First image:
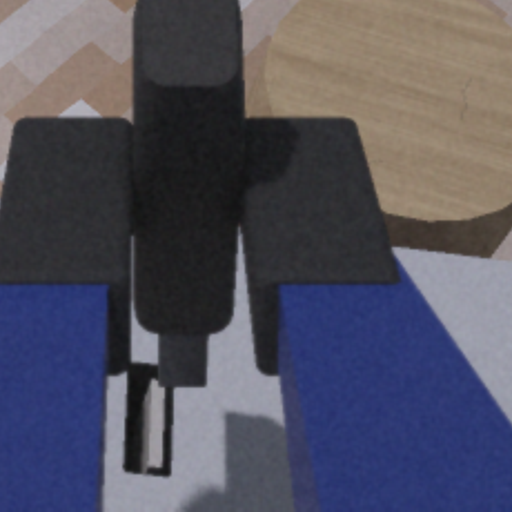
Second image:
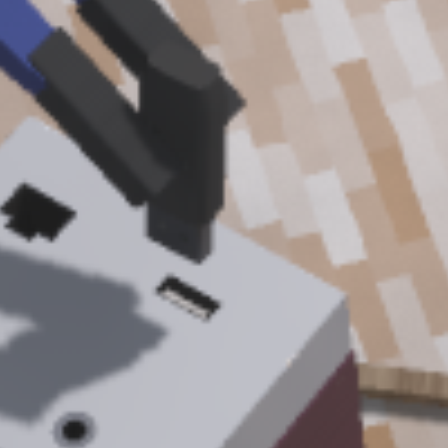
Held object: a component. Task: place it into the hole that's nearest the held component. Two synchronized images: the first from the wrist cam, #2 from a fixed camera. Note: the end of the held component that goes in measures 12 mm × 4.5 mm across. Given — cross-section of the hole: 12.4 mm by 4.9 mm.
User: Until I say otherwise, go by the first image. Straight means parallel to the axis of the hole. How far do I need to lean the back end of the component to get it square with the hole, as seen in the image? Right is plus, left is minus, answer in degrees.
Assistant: 10°
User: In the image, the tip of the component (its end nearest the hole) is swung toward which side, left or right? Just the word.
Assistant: right
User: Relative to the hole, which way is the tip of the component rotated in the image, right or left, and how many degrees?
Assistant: Right, 10 degrees
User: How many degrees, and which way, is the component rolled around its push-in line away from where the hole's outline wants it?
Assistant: 2° counterclockwise.
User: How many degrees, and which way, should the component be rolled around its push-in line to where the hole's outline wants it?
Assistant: 2° clockwise.
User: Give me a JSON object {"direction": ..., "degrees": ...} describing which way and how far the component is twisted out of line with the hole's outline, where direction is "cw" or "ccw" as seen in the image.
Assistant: {"direction": "ccw", "degrees": 2}
